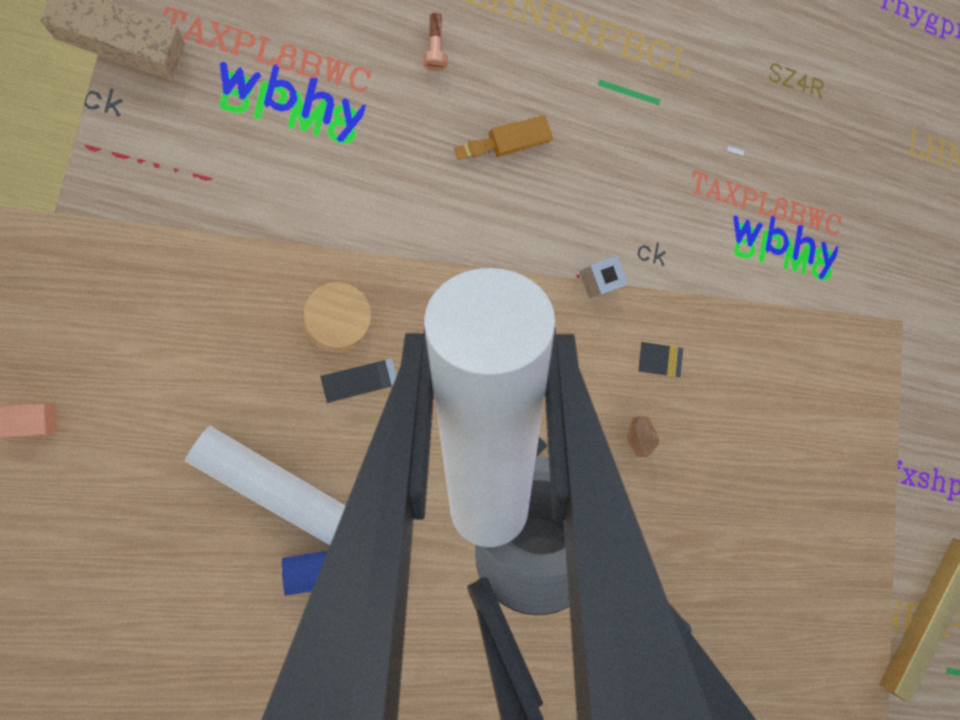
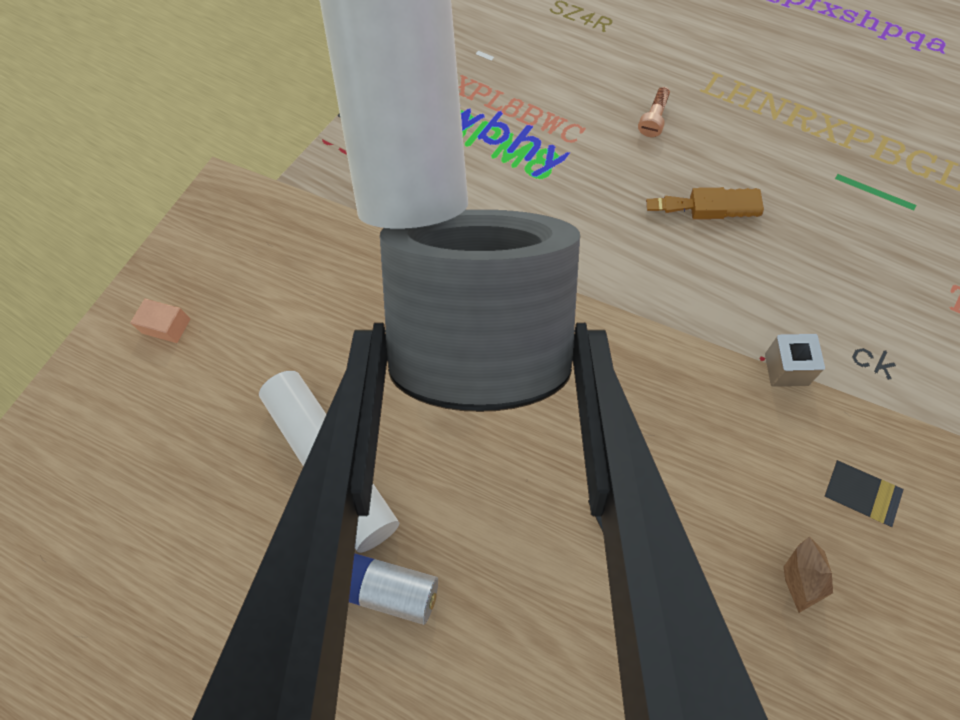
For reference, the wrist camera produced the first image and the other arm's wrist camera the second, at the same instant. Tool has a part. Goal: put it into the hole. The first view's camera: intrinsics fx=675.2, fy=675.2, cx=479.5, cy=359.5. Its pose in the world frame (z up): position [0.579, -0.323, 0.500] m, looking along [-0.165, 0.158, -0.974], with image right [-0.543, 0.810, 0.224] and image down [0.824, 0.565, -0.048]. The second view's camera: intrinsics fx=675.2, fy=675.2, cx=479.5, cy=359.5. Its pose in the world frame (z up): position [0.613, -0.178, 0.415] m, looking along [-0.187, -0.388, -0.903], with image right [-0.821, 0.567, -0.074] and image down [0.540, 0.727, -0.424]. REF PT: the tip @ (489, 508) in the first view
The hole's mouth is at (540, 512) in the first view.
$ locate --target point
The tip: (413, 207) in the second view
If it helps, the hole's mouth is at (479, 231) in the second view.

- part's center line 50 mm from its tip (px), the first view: (489, 435)
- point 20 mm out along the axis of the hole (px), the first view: (544, 477)
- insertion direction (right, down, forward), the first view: [0.01, 0.65, 0.76]
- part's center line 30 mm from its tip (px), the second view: (392, 50)
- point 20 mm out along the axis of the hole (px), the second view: (479, 126)
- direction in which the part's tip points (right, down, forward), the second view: [0.07, 0.84, 0.54]
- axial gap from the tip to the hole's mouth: 3.3 mm
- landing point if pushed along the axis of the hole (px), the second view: (413, 223)
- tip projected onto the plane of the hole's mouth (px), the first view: (489, 514)
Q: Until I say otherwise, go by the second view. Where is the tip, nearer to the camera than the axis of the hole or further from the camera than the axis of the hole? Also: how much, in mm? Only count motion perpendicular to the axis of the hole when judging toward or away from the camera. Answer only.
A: further, 7.4 mm
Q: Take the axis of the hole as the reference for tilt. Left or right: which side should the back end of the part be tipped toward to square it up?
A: Right
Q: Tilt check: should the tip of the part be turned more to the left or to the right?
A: left
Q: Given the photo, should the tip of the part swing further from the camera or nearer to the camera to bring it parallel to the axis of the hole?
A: nearer
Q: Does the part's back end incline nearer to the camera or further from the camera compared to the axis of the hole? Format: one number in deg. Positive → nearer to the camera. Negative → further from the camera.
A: +7
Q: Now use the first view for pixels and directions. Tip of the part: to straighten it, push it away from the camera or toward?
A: Toward
